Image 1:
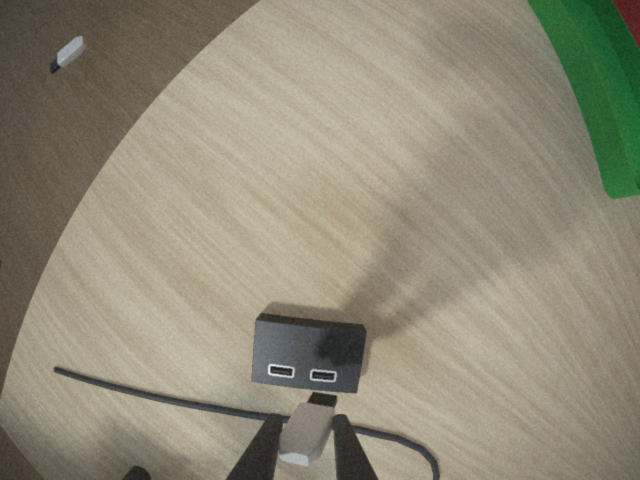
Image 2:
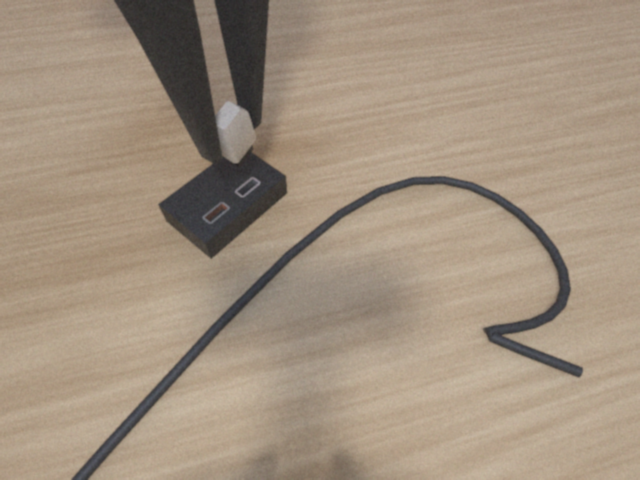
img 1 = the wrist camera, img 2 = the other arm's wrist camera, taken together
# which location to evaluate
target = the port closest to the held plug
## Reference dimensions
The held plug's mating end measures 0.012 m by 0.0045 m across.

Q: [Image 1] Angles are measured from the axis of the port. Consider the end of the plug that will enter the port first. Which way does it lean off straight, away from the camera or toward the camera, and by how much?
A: Toward the camera, 10°

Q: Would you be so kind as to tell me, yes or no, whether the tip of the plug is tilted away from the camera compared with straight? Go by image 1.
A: No

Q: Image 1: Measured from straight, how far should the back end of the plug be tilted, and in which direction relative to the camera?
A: 10°, toward the camera

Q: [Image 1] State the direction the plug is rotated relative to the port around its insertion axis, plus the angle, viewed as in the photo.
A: counterclockwise, 6°

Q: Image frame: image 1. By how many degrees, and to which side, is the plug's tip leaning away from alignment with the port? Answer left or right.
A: 18 degrees, right
